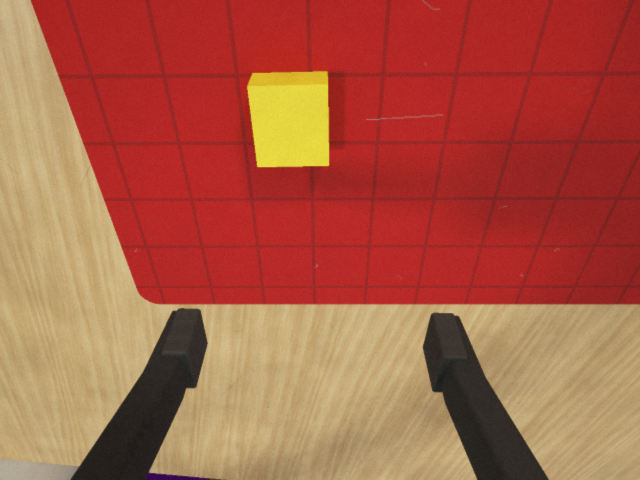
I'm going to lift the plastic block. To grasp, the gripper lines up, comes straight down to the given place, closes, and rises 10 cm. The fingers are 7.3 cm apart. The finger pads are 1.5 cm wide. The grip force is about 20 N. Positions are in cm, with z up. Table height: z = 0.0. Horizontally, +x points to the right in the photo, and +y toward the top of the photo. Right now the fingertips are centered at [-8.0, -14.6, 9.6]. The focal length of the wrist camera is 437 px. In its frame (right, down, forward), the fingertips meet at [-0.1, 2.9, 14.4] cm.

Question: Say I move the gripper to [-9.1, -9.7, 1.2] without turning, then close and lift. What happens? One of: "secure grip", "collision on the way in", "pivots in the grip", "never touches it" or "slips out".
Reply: secure grip

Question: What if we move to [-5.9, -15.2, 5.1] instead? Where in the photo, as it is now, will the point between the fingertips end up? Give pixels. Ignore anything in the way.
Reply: [368, 255]

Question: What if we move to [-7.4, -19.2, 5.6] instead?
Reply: [330, 328]

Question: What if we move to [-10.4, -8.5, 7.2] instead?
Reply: [230, 122]

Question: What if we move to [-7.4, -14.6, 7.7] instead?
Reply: [331, 289]

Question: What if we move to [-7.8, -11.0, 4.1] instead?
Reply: [321, 153]

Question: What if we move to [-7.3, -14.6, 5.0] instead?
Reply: [335, 241]

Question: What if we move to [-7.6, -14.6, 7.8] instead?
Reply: [325, 290]
